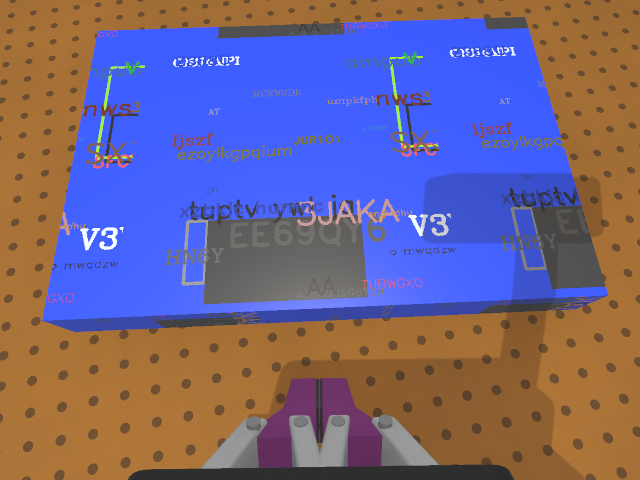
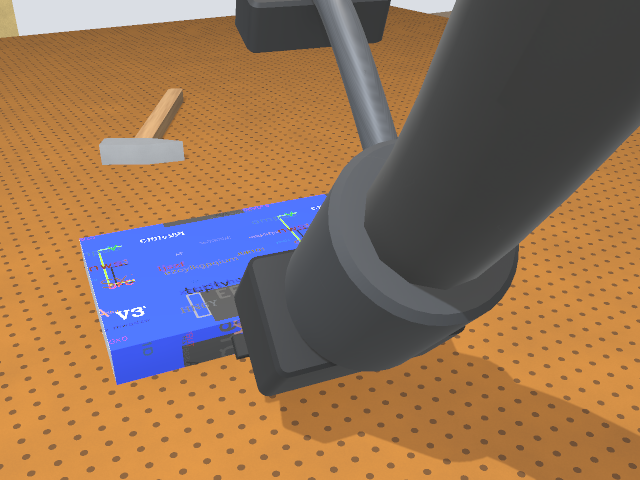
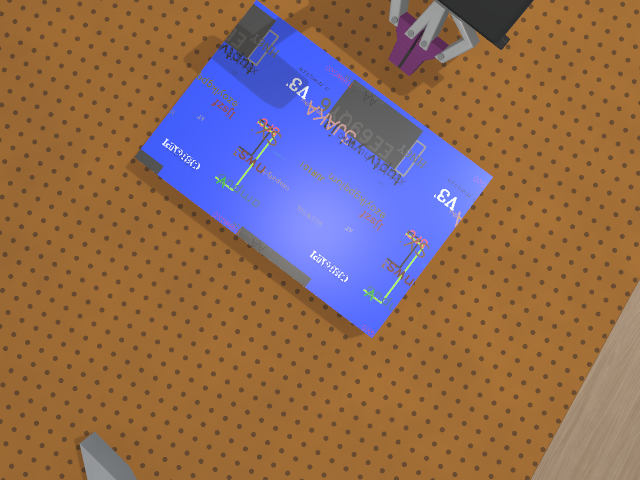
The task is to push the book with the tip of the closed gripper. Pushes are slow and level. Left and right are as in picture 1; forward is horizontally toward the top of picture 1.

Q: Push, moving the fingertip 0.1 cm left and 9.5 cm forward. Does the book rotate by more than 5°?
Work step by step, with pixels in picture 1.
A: The push goes from [319, 395] to [316, 177].
In picture 1, it goes mostly up.
The center of mass is at [319, 160].
The push's line passes through the center of mass.
Pushing up, through the center of mass, slides it with almost no turn.
Answer: No
